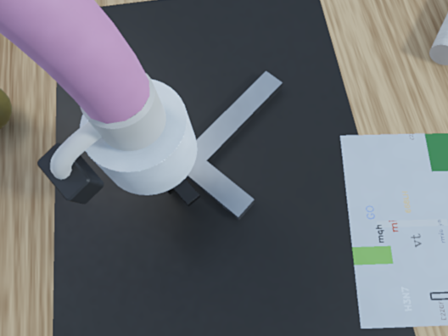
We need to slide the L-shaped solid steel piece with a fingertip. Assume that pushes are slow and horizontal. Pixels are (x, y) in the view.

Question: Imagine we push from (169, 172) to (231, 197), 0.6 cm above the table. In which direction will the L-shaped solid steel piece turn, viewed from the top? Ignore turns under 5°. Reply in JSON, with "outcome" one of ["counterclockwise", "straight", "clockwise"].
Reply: {"outcome": "counterclockwise"}
